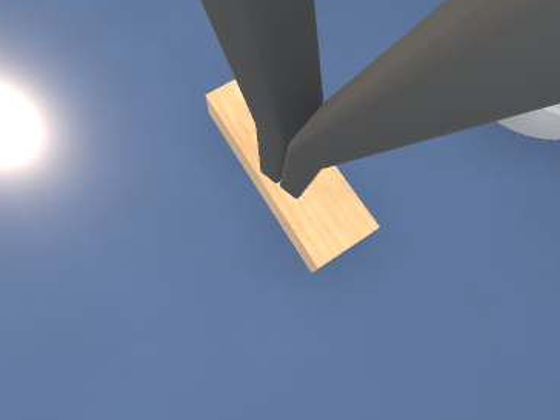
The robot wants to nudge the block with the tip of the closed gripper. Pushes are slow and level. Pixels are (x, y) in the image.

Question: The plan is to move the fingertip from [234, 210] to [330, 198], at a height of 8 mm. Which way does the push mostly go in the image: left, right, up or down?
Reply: right

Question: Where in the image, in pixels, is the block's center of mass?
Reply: [285, 164]

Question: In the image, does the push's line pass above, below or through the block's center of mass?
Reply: Below it

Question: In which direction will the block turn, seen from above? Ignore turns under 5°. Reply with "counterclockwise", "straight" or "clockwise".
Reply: counterclockwise
